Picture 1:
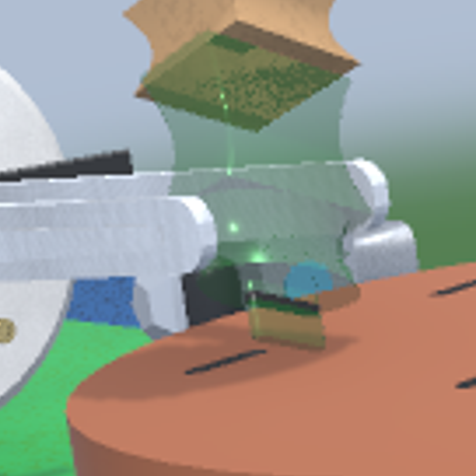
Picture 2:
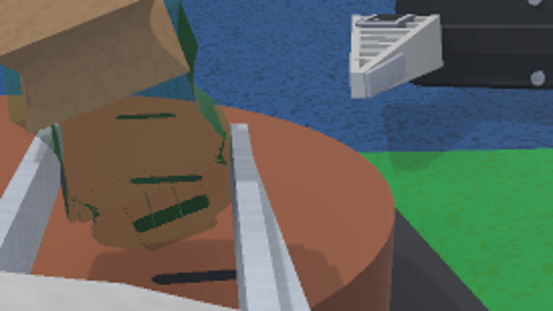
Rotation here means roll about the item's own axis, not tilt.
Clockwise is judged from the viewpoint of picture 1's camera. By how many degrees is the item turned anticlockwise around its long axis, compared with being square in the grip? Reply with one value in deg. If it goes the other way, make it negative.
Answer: -13
